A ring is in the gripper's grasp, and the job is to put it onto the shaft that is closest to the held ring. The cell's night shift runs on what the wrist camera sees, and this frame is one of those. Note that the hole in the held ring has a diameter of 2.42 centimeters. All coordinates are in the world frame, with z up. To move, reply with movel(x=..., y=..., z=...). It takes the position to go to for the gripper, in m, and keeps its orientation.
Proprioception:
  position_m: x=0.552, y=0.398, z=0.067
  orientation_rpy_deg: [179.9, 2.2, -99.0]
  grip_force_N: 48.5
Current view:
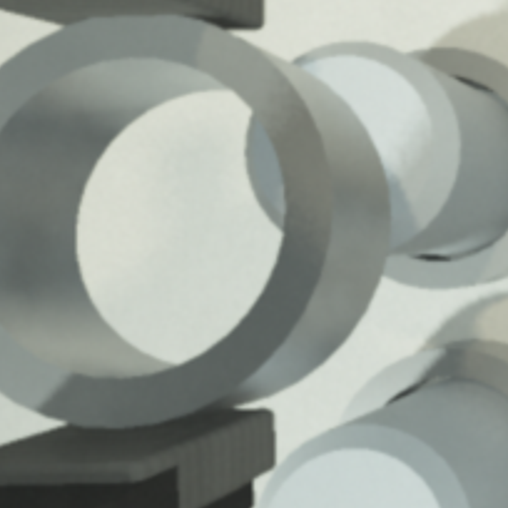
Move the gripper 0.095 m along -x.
movel(x=0.457, y=0.398, z=0.067)
